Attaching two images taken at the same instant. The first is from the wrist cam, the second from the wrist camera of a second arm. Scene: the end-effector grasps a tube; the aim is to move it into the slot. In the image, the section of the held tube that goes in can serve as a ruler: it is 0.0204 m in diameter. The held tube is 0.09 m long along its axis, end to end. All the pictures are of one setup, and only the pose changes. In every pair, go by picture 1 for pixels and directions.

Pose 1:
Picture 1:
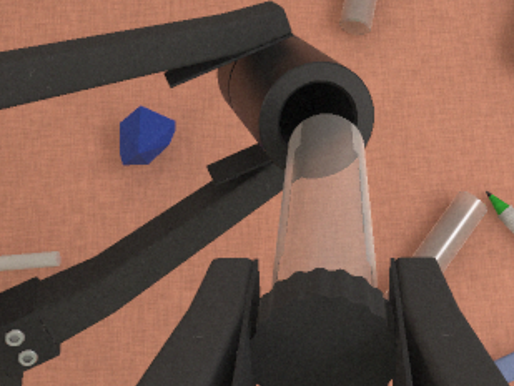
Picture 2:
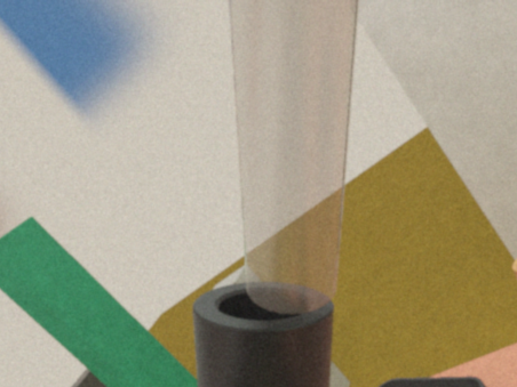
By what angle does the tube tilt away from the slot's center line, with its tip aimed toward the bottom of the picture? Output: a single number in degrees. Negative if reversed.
-5

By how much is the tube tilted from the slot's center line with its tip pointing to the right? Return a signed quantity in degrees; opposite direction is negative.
+18

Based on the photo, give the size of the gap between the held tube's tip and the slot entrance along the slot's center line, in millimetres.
3.8

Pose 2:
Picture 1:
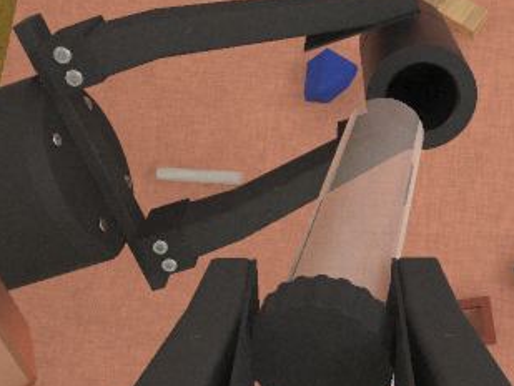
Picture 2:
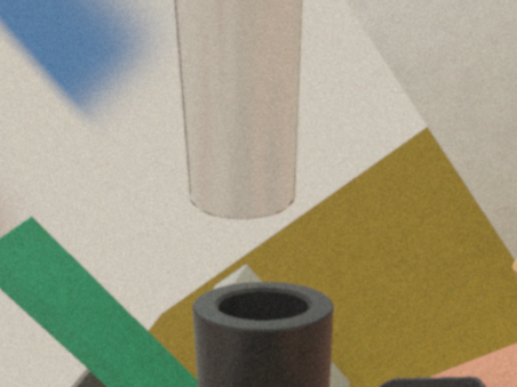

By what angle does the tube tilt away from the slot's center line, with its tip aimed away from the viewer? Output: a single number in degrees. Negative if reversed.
-2

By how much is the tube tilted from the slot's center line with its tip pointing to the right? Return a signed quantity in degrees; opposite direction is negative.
+11

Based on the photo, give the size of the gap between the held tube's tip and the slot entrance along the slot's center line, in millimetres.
25.0
